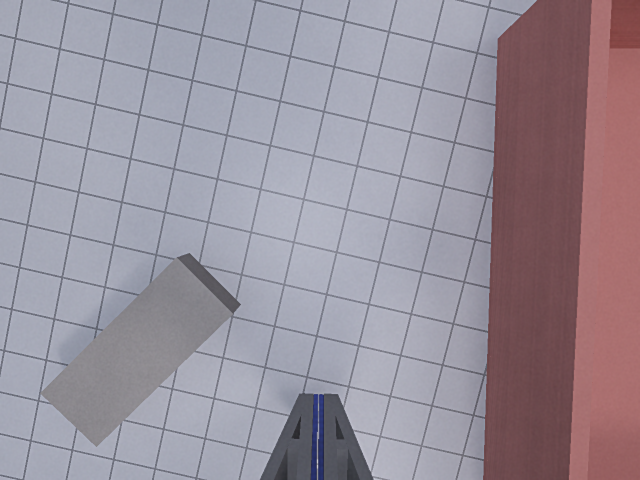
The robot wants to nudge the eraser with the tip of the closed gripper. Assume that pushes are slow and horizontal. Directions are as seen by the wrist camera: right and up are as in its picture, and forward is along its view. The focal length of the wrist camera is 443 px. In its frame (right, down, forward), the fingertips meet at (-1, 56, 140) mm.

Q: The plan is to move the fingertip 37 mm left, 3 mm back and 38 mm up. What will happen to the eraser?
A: It slides, and turns counterclockwise by about 30° (seen from above).
